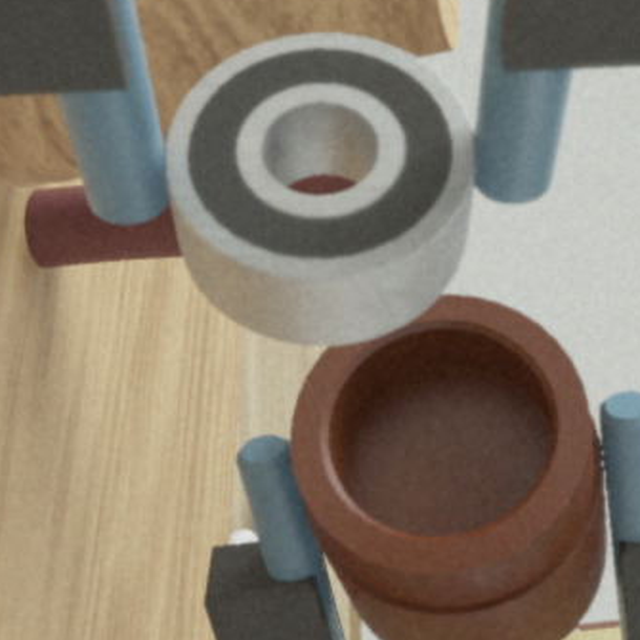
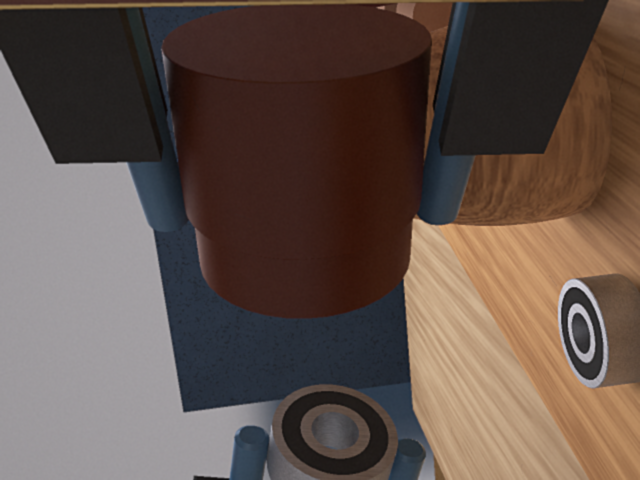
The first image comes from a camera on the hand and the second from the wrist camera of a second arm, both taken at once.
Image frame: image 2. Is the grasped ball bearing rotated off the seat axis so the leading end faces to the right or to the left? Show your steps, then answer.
Leading end at [335, 430]
10 mm back along its center line: [329, 454]
If it were straight, that would be at [335, 453]
The difference has a component of 5.8 px to the left
At about 3.45 px/mm, that's 5.8 / 3.45 = 1.7 mm
Its back end leans asin(1.7 / 10) = 10° that way, so its leading end points to the right
Final answer: right
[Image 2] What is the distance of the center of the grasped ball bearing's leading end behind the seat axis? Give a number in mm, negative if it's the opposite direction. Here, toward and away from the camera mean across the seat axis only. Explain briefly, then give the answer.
Image 2: leading end at [335, 430], seat at [305, 252]
Image 1: leading end at [323, 218], seat at [437, 424]
Let g be the gap along the axis, d the offset away from image 2's camera, and s the offset to the right in image 2
s ≈ 6.5 mm
In image 2 it looks 50.6 mm out along the axis: 0.83 g - 0.56 d + 0.01 s = 50.6
In image 1 it looks 28.1 mm out along the axis: 0.44 g + 0.89 d + 0.14 s = 28.1
Solving: g = 61.1 mm, d = 0.3 mm
Final answer: +0.3
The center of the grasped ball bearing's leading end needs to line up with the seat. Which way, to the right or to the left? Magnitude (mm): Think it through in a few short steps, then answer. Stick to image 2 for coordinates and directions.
Leading end at [335, 430], seat at [305, 252]
Gap along the axis ≈ 61.1 mm
Pushed straight in, it lands at [333, 250]
Its miss has a component of 27.8 px to the right
Scale that way ≈ 4.28 px/mm
Offset = 27.8 / 4.28 = 6.5 mm
Final answer: 6.5 mm left
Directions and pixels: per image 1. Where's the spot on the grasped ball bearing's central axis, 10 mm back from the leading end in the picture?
[321, 170]
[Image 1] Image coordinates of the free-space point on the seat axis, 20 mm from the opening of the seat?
[420, 367]
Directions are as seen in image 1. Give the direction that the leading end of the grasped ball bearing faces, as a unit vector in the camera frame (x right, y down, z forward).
[0.00, 0.59, 0.81]
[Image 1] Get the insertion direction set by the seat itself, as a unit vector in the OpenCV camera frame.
[0.16, 0.57, 0.80]
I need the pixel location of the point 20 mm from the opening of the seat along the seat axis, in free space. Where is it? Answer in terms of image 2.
[307, 318]
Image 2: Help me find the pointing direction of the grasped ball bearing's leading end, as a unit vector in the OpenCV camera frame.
[0.15, -0.84, -0.53]
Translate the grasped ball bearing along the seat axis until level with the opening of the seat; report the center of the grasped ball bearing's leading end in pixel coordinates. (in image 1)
[397, 428]
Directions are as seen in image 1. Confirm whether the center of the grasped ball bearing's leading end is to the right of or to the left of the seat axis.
left
